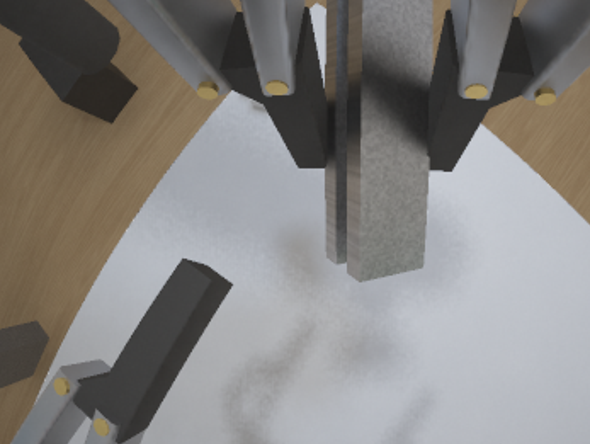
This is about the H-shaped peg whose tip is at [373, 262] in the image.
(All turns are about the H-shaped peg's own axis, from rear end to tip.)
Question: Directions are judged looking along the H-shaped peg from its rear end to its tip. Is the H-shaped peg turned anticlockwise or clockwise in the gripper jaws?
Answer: anticlockwise
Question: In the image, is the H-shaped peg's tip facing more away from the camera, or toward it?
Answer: away
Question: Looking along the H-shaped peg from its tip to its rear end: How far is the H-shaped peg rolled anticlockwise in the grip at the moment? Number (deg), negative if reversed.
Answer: -31
